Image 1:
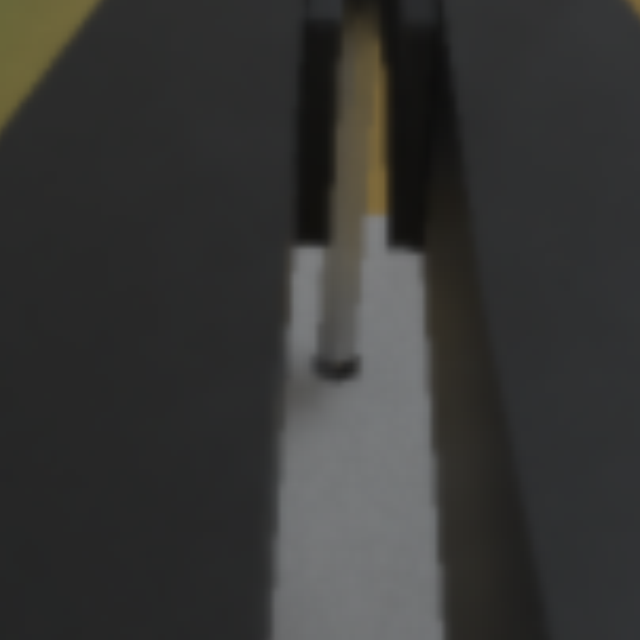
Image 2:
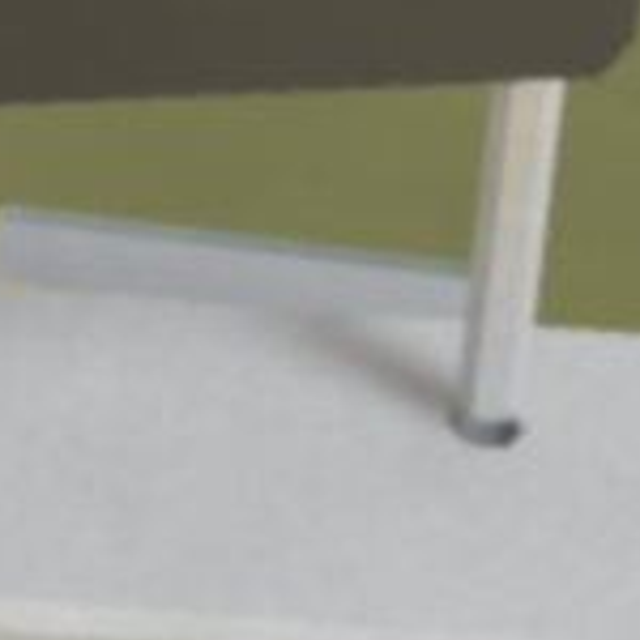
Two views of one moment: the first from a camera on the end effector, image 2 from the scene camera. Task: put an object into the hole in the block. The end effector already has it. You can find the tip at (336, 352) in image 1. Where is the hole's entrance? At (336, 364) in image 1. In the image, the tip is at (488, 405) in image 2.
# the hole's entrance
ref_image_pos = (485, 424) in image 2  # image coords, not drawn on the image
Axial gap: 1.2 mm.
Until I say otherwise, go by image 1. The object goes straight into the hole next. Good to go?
Yes. It's lined up and straight, so push it straight in.
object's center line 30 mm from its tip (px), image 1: (357, 29)
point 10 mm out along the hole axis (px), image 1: (342, 264)
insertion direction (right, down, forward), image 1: [-0.05, 0.93, 0.37]
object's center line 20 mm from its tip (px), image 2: (524, 110)
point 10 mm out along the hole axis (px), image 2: (502, 278)
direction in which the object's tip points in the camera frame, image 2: [-0.04, 0.87, 0.50]
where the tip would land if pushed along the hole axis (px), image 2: (486, 423)
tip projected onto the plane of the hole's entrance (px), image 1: (335, 364)
